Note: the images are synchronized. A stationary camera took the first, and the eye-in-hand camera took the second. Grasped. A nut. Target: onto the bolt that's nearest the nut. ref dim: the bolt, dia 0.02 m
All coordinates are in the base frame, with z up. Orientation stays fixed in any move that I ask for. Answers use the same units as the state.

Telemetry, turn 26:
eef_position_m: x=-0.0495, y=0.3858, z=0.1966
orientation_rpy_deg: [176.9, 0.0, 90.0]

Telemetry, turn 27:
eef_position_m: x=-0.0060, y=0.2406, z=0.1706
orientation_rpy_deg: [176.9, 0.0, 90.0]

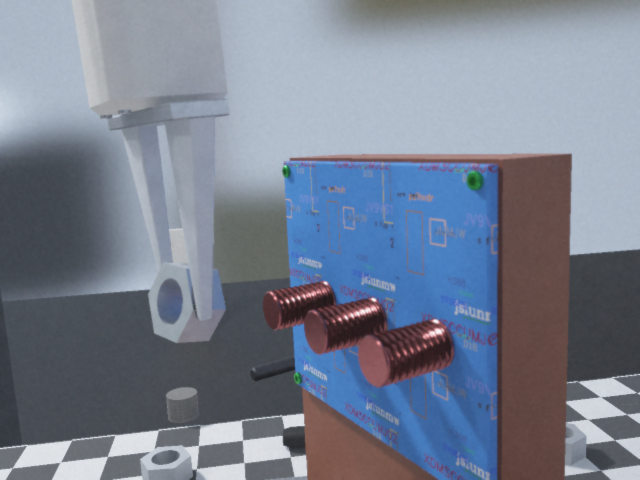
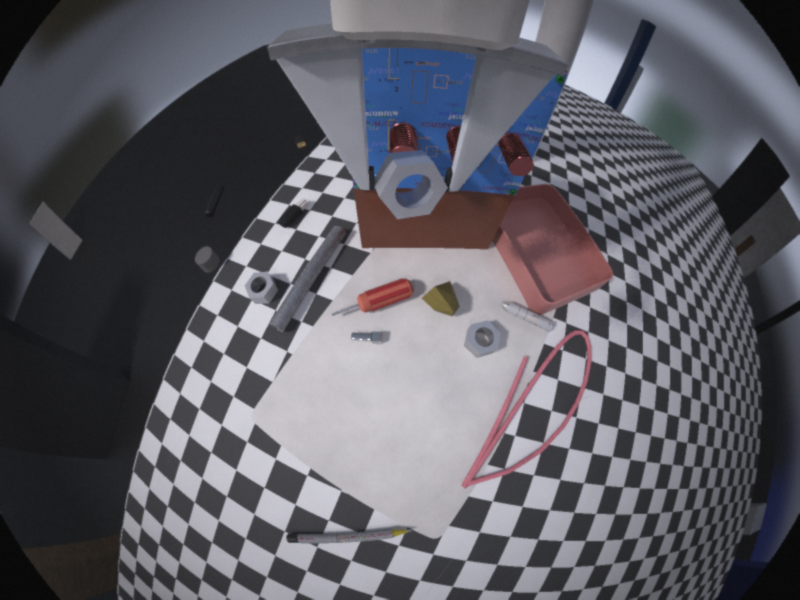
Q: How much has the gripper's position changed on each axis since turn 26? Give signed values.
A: x=0.0435, y=-0.1452, z=-0.0260
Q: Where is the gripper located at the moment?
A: x=-0.0060, y=0.2406, z=0.1706
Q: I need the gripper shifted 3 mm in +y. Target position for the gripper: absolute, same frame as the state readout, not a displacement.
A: x=-0.0060, y=0.2436, z=0.1706
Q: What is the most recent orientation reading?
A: [176.9, 0.0, 90.0]
